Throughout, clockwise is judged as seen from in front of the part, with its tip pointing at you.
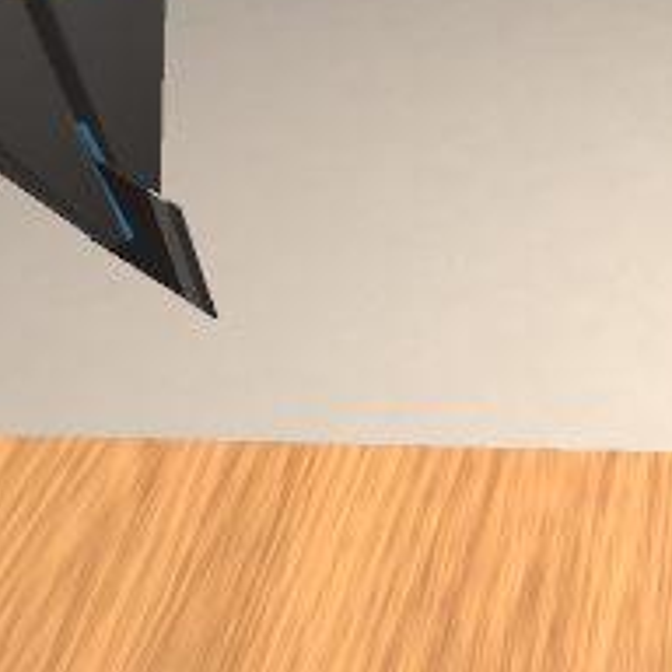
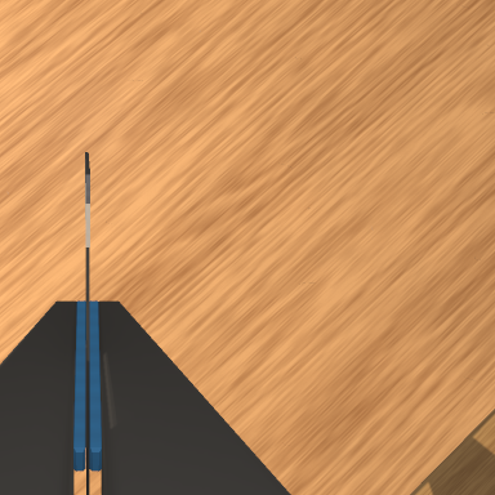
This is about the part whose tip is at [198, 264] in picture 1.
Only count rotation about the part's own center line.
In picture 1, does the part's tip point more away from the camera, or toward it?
Toward

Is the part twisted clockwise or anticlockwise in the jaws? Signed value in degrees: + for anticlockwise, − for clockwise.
0.5
